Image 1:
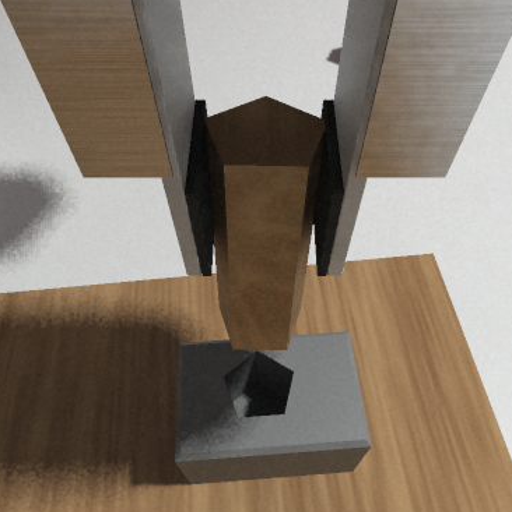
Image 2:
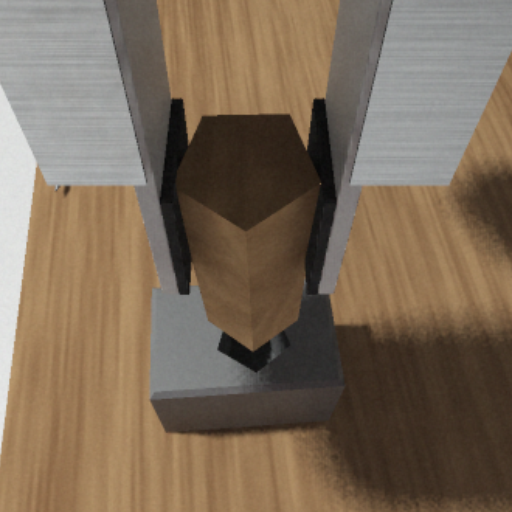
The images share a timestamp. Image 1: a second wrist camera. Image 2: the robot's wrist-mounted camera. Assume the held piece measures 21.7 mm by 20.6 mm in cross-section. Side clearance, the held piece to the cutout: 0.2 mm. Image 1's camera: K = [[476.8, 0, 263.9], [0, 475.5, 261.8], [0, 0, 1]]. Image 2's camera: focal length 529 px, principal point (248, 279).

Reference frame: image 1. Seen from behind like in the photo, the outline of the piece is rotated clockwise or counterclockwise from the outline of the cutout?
clockwise
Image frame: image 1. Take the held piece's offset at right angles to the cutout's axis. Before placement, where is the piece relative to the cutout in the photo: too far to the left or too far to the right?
It's too far to the right.
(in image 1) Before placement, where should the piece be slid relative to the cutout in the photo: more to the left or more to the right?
It should be slid more to the left.
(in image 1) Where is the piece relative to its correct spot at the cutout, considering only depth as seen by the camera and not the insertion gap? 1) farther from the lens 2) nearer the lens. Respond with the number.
1
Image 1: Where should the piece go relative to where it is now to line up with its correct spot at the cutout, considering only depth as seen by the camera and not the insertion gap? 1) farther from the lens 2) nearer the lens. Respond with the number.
2
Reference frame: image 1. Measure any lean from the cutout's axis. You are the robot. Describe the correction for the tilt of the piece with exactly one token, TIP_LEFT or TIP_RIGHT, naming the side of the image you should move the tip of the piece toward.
TIP_RIGHT
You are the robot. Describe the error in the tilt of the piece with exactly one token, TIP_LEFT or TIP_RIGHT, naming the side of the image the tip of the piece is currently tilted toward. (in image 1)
TIP_LEFT
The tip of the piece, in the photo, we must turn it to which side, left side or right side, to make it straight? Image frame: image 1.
right
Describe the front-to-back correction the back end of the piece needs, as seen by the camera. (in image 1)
Leaning toward the camera
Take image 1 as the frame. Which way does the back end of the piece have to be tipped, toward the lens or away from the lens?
Toward the lens
